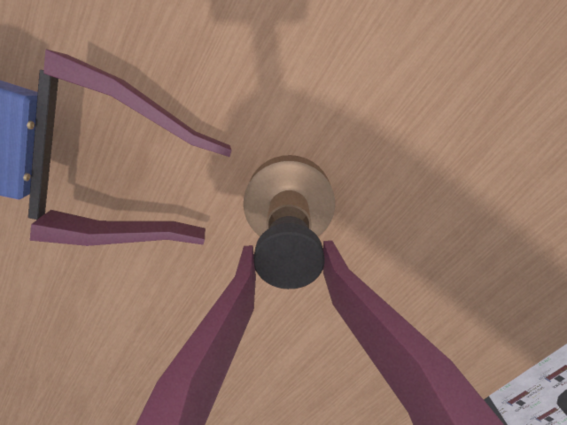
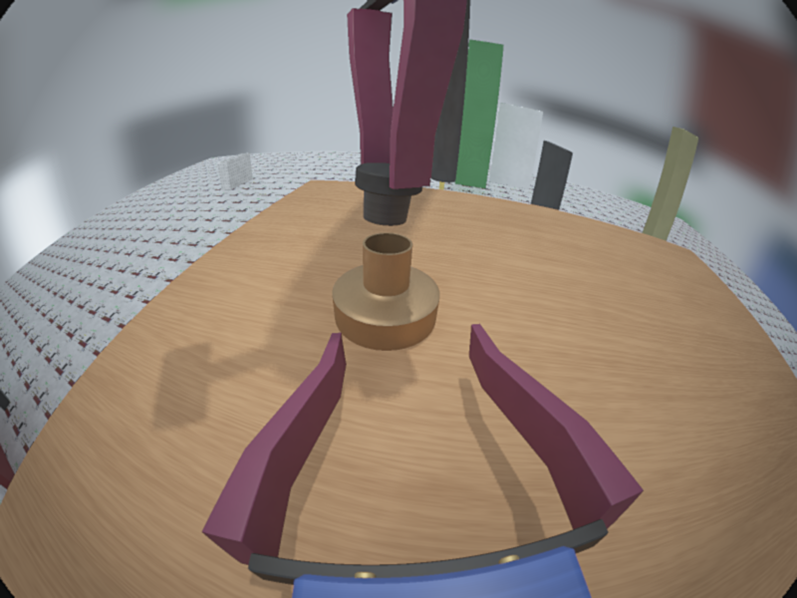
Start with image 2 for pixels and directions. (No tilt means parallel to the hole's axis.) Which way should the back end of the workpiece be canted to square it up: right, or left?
It should be canted left.
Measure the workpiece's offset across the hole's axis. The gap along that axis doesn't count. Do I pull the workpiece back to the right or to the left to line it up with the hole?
right
